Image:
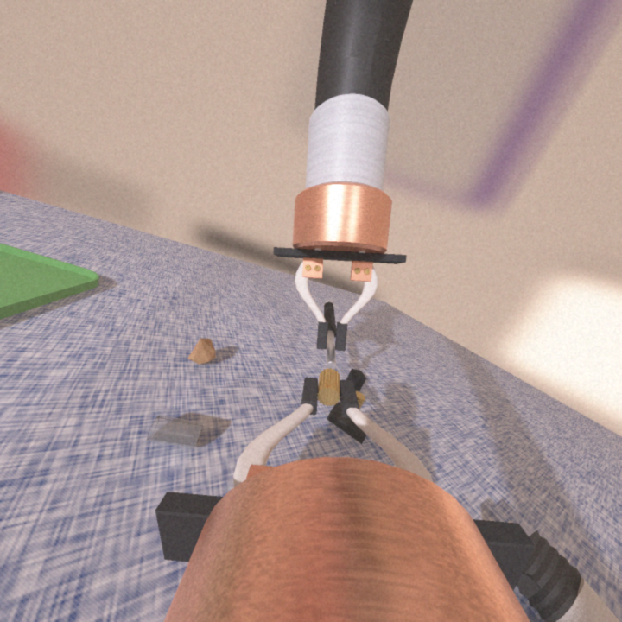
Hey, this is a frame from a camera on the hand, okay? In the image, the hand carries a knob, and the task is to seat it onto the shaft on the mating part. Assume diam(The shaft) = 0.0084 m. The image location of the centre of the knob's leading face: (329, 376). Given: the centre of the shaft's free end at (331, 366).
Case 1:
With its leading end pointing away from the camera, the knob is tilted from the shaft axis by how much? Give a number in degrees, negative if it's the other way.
-4
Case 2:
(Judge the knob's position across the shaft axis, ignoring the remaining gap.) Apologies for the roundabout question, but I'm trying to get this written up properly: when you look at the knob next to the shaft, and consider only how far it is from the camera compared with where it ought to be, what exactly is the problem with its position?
It's too close to the camera
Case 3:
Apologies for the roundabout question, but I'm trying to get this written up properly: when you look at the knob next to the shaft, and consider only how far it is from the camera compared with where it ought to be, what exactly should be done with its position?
Move it farther from the camera
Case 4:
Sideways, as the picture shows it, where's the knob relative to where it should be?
Too far left
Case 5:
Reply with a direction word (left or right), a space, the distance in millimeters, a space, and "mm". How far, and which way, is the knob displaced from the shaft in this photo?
left 1.4 mm
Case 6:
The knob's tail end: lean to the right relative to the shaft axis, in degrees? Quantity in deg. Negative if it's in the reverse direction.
-3
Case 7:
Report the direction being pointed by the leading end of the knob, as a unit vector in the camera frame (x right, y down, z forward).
[0.11, -0.36, 0.92]
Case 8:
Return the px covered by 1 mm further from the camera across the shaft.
1.1
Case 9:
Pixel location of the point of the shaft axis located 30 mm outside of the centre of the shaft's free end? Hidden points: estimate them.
(332, 390)
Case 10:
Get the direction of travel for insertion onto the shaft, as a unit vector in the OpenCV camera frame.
[0.07, -0.30, 0.95]
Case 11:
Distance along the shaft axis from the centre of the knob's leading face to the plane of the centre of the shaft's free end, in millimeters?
24.2 mm
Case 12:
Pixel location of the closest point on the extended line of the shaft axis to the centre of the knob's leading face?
(331, 385)
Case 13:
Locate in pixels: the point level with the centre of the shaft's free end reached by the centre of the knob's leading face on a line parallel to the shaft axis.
(329, 358)
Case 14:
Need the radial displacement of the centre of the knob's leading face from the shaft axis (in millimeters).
7.1 mm
